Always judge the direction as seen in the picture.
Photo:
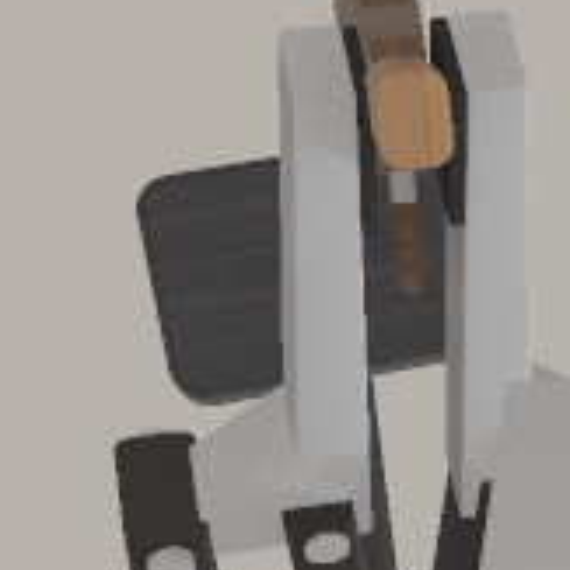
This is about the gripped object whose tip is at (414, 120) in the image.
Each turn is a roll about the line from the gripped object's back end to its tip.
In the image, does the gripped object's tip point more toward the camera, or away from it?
Toward
